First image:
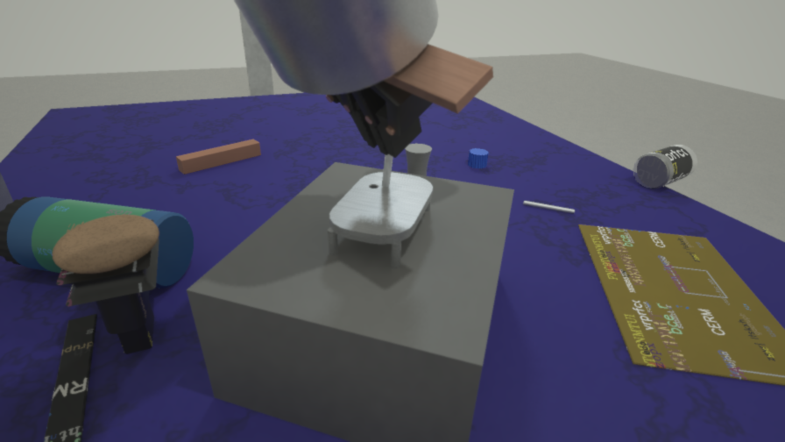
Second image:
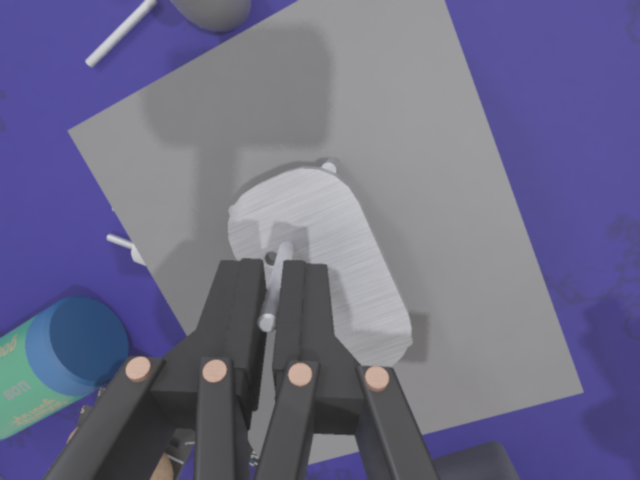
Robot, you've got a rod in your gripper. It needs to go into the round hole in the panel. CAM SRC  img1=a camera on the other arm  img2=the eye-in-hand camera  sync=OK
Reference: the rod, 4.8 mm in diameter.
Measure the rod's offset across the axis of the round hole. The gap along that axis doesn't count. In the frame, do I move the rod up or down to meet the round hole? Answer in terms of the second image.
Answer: down

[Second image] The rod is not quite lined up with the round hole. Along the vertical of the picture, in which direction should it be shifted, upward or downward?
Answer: Downward

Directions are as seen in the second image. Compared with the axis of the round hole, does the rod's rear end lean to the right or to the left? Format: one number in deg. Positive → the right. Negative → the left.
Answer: 7

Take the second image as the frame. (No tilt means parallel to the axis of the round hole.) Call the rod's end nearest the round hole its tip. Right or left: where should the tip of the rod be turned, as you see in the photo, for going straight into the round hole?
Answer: right
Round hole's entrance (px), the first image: (373, 186)
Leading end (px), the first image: (385, 186)
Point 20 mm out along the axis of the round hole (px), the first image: (373, 155)
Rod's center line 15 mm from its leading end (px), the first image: (388, 164)
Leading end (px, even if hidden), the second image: (286, 247)
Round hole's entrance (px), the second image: (271, 259)
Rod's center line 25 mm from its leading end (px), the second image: (279, 277)
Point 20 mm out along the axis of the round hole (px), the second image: (255, 282)
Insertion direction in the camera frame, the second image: [0.14, -0.31, 0.94]
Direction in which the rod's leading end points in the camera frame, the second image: [0.01, -0.33, 0.95]
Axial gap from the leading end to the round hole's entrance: 0.4 mm
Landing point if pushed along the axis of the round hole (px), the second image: (287, 247)
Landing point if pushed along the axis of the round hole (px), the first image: (385, 186)

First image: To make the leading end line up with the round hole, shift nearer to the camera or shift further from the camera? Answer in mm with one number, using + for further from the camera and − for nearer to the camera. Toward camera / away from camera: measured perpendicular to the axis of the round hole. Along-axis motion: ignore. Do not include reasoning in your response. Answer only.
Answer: 0.4

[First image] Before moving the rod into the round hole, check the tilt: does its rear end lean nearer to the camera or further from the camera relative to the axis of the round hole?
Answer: Nearer
